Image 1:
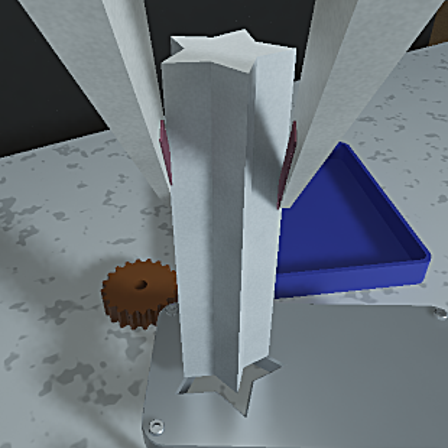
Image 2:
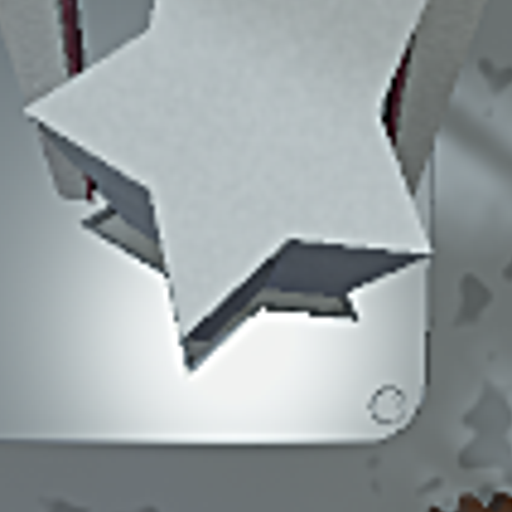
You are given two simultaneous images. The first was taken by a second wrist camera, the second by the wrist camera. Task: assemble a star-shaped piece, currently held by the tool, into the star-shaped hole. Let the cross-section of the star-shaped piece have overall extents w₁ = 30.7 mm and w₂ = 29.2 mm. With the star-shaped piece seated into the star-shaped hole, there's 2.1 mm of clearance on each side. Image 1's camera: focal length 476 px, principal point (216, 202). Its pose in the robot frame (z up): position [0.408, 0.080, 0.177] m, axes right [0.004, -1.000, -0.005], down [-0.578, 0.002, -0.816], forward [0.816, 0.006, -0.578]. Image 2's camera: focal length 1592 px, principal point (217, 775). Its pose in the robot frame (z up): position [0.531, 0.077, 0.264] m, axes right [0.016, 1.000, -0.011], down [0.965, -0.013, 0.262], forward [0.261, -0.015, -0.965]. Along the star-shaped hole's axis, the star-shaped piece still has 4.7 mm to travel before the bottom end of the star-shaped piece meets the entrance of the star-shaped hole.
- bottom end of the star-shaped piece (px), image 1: (222, 354)
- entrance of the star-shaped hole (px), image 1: (226, 363)
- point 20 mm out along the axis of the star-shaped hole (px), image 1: (226, 326)
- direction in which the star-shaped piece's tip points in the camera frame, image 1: [0.00, 0.81, 0.58]
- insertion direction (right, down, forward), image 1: [0.01, 0.82, 0.58]
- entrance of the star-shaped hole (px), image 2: (235, 224)
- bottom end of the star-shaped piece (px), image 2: (244, 224)
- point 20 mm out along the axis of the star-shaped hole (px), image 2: (235, 213)
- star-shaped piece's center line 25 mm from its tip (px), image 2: (245, 209)
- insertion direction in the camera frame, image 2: [0.01, -0.26, 0.97]
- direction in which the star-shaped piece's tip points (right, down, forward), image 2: [0.01, -0.26, 0.97]
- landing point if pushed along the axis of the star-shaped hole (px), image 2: (243, 226)
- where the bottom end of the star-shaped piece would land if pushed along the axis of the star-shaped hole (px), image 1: (222, 362)
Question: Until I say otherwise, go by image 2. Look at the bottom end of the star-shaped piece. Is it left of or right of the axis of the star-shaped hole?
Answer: right
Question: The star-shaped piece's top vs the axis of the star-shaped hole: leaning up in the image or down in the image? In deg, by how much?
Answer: 0°
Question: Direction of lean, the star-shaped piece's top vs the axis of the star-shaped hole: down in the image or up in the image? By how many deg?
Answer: 0°
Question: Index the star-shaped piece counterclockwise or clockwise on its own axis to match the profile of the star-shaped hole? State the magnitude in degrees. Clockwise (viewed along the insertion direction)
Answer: 0°
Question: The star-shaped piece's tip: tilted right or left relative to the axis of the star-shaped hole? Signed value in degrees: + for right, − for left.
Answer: 0
